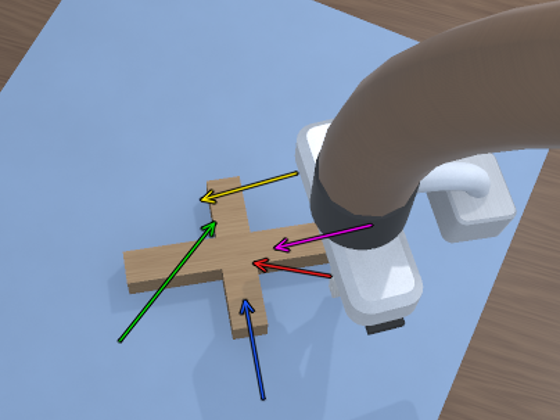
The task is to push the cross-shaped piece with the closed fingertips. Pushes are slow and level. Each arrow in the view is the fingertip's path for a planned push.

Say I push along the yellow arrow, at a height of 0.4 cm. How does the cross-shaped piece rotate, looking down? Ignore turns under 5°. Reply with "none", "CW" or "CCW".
CCW
